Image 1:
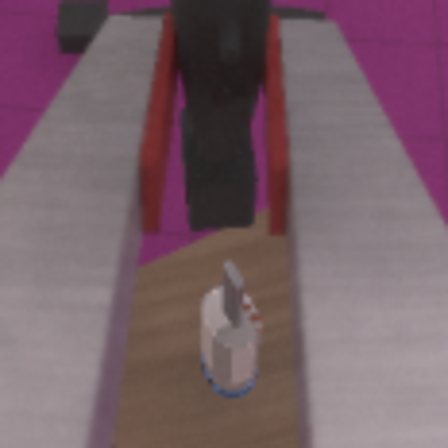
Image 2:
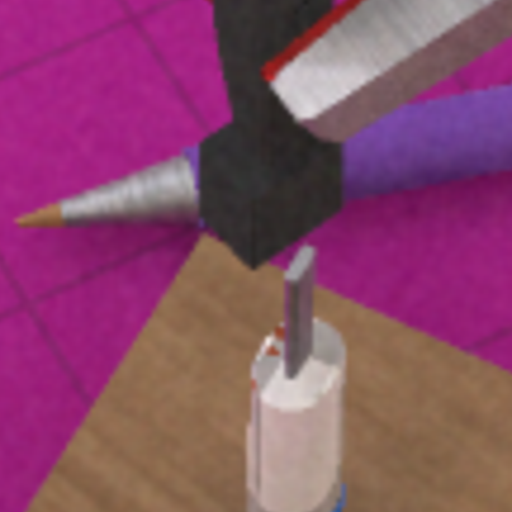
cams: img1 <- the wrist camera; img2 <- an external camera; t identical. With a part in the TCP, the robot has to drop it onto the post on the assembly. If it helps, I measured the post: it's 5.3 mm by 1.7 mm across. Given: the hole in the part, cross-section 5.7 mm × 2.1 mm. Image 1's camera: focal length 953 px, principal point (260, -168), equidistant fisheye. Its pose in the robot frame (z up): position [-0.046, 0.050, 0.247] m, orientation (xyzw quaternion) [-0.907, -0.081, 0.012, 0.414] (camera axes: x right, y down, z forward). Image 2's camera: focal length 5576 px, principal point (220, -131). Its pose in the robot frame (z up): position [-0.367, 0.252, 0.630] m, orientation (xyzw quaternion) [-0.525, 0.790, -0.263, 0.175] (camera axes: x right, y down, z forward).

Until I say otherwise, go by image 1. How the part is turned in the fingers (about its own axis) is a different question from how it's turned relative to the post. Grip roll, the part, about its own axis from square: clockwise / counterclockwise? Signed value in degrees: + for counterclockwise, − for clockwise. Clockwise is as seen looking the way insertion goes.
7
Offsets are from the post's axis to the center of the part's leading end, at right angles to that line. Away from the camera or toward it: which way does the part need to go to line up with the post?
toward
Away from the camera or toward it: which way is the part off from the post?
away
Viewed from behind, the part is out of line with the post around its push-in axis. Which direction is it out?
Clockwise
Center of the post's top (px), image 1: (233, 274)
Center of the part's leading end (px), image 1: (217, 191)
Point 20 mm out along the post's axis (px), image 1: (236, 223)
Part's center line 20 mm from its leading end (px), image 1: (218, 123)
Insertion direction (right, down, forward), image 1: [-0.04, 0.75, 0.66]
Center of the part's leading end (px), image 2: (271, 212)
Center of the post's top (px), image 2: (300, 263)
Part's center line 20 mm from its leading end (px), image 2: (272, 110)
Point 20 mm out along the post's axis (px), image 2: (302, 164)
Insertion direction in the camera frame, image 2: [0.00, 0.60, 0.80]
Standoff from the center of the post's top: 19 mm
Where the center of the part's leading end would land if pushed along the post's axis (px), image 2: (270, 305)
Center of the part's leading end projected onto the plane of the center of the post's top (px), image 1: (216, 241)
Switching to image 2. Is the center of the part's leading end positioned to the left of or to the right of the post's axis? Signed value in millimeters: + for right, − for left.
-3
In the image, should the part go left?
No
